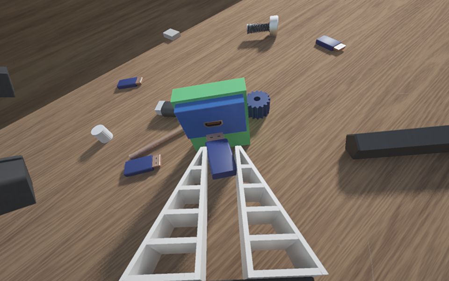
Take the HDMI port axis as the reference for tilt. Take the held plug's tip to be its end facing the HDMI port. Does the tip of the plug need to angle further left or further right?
Further right
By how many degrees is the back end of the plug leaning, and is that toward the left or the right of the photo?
10°, toward the right.
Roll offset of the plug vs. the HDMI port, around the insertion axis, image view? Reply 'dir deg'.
cw 9
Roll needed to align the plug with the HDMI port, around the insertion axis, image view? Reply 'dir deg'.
ccw 9
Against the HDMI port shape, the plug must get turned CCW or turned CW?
CCW
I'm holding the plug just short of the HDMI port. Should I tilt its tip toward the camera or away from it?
Toward the camera.
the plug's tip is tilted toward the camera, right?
no
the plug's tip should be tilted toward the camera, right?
yes
